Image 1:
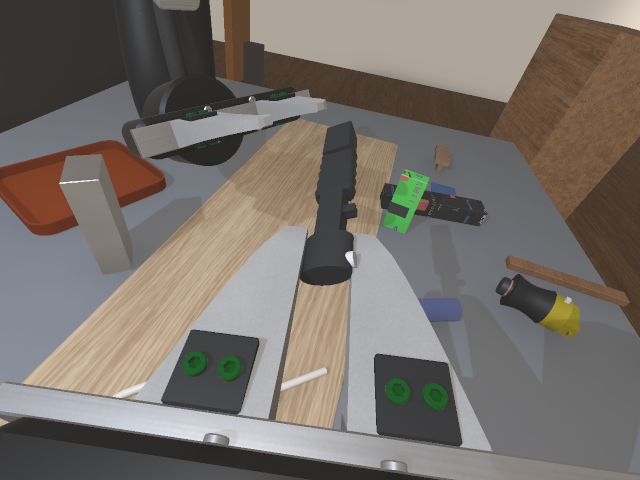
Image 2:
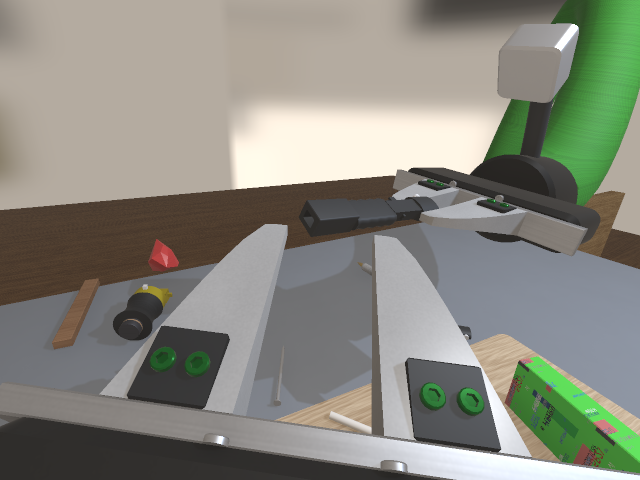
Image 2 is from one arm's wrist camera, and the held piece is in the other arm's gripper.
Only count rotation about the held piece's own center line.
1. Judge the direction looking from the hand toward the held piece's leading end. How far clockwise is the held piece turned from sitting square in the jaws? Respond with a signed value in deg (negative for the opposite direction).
-24
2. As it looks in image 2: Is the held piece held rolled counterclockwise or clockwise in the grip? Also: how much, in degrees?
24 degrees clockwise
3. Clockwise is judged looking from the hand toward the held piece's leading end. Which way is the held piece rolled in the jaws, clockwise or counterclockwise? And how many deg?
24 degrees counterclockwise
